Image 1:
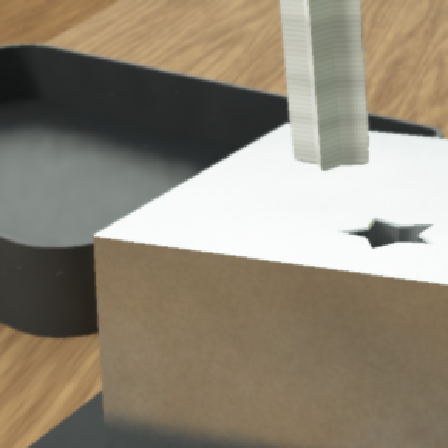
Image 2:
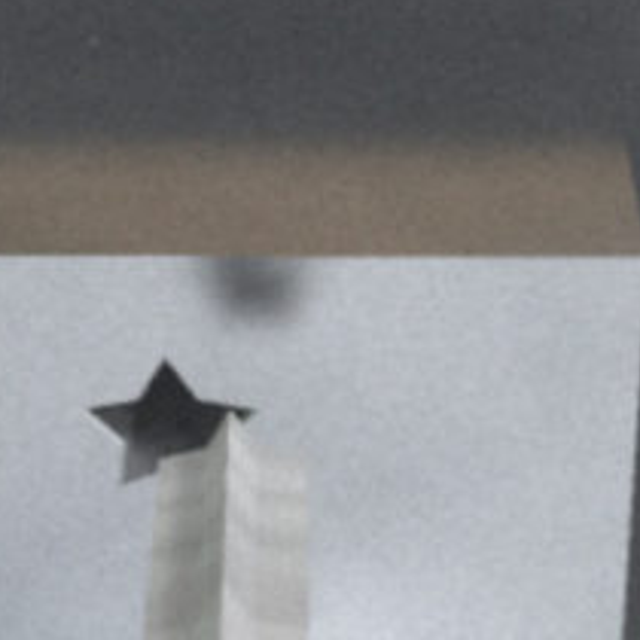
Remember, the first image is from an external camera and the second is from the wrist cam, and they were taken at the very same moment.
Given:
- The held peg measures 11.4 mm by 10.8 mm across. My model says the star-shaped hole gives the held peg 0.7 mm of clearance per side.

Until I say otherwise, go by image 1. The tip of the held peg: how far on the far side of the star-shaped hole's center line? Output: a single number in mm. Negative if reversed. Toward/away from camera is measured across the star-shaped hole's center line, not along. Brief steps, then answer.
Image 1: tip at (335, 160), star-shaped hole at (390, 232)
Image 2: tip at (234, 471), star-shaped hole at (169, 433)
Let g be the gap along the axis, d the offset away from image 1's camera, and s the offset to the right in image 1
s ≈ -8.1 mm
In image 1 it looks 10.1 mm out along the axis: 0.95 g + 0.31 d + 0.01 s = 10.1
In image 2 it looks 5.5 mm across the axis (right is positive): 0.48 d - 0.88 s = 5.5
Solving: g = 11.8 mm, d = -3.4 mm
Answer: -3.4
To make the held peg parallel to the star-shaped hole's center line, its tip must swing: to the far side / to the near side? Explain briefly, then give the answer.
Tip at (335, 160)
20 mm back along its center line: (325, 20)
If it were straight, that would be at (337, 17)
The difference has a component of 1.9 px to the near side
At about 1.31 px/mm, that's 1.9 / 1.31 = 1.5 mm
Its back end leans asin(1.5 / 20) = 4° that way, so its tip points to the far side
Answer: Near side
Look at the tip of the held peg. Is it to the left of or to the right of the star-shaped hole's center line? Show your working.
Tip at (335, 160), star-shaped hole at (390, 232)
Gap along the axis ≈ 11.8 mm
Pushed straight in, it lands at (334, 239)
Its miss has a component of 55.6 px left
Scale that way ≈ 6.84 px/mm
Offset = 55.6 / 6.84 = 8.1 mm
Answer: Left
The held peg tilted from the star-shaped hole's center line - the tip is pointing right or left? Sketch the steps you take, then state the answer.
Tip at (335, 160)
20 mm back along its center line: (325, 20)
If it were straight, that would be at (337, 17)
The difference has a component of 11.7 px left
At about 7.34 px/mm, that's 11.7 / 7.34 = 1.6 mm
Its back end leans asin(1.6 / 20) = 5° that way, so its tip points right
Answer: Right
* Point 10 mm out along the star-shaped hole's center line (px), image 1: (392, 166)
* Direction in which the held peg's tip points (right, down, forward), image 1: [0.07, 0.88, 0.46]
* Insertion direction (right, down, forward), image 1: [-0.01, 0.92, 0.40]
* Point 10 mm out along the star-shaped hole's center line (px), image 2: (156, 515)
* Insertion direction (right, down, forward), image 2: [0.00, -0.43, 0.91]
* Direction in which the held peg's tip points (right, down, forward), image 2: [-0.05, -0.34, 0.94]
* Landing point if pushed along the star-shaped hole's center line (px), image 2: (244, 376)
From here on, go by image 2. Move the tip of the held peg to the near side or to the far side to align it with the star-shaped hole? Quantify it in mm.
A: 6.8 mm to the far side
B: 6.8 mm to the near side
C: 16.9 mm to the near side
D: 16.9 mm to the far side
A
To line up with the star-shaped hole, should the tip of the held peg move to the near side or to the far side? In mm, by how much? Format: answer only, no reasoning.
Far side, 6.8 mm
